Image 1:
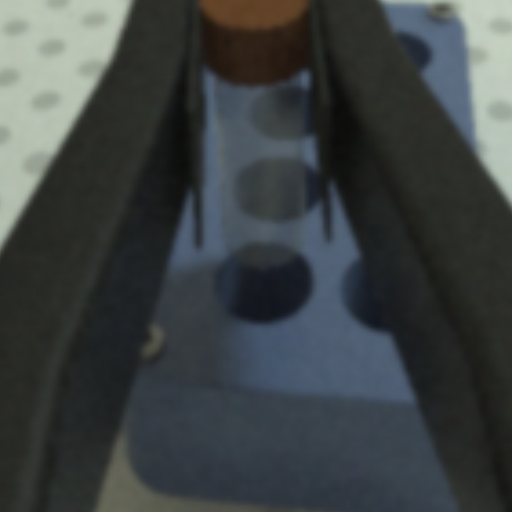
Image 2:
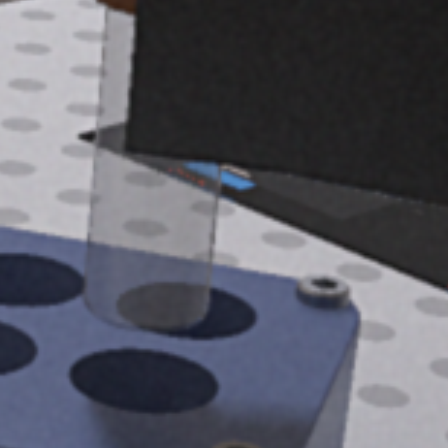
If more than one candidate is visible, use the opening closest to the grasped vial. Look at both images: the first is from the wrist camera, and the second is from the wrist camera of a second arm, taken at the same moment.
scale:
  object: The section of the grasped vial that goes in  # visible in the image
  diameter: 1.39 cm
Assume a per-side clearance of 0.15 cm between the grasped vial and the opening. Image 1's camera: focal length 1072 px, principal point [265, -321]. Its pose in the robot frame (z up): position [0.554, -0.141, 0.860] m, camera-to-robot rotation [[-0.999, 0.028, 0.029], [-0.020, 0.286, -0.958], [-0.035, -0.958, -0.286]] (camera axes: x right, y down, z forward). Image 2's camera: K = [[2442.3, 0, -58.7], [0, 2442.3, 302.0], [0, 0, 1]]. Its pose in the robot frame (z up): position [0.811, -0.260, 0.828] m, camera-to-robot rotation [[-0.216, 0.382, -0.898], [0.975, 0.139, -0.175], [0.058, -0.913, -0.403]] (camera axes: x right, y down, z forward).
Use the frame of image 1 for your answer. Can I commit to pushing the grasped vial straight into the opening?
Yes. It's lined up and straight, so guide it straight in.
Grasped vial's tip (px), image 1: [264, 237]
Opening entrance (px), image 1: [264, 281]
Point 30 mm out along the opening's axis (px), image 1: [257, 133]
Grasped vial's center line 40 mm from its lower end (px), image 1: [256, 31]
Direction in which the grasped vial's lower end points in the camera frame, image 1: [0.03, 0.96, 0.28]
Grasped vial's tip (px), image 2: [144, 309]
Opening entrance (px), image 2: [143, 380]
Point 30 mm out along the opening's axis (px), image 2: [169, 129]
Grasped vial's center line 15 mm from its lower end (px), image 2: [155, 183]
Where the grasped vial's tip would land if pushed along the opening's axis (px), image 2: [137, 377]
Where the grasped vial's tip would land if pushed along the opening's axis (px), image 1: [266, 277]
